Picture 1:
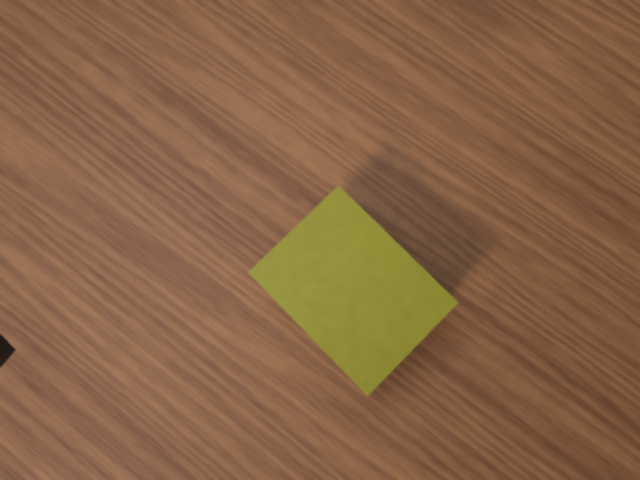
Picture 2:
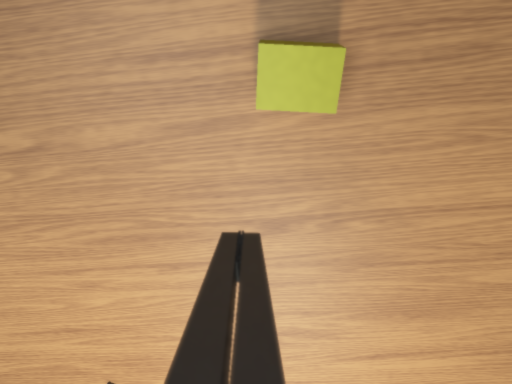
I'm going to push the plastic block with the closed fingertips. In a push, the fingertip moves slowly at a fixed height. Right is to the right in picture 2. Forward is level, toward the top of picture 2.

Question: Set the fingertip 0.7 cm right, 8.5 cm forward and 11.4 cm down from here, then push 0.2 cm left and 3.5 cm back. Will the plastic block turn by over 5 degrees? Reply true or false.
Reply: true
